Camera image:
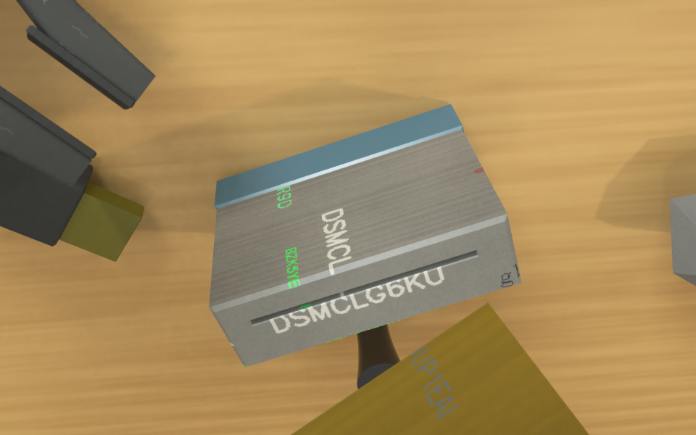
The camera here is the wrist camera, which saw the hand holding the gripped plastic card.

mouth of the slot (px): (362,288)
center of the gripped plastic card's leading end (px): (365,386)
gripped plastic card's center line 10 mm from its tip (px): (376,419)
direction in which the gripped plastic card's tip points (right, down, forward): [-0.16, -0.34, 0.93]
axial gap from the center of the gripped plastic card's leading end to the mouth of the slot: 35 mm
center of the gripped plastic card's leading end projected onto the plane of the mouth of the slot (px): (345,267)
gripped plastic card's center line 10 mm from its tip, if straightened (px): (373,430)
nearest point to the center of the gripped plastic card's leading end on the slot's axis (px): (386,407)
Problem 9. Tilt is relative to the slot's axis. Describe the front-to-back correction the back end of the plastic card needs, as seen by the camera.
Leaning away from the camera
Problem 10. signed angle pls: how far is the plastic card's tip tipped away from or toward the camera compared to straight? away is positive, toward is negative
+14°
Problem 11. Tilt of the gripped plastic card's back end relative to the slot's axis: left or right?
right
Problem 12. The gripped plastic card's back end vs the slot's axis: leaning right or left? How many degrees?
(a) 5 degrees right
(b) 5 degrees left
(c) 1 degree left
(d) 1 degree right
a
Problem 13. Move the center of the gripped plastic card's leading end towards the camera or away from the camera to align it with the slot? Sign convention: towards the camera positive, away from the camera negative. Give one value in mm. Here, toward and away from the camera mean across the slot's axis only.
-7
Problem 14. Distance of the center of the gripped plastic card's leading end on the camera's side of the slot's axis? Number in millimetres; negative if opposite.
+7
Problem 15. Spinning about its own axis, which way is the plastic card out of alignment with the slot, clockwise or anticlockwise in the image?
It's out anticlockwise.
